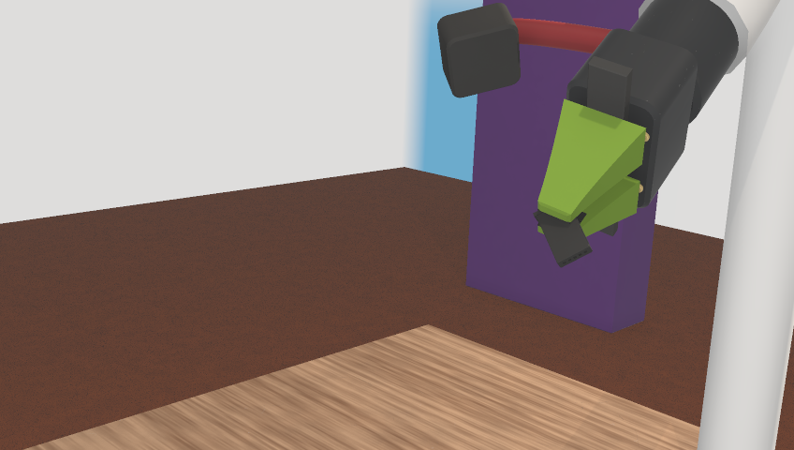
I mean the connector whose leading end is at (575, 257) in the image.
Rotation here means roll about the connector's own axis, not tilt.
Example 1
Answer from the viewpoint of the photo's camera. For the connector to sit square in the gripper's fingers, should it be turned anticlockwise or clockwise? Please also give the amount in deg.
22° clockwise
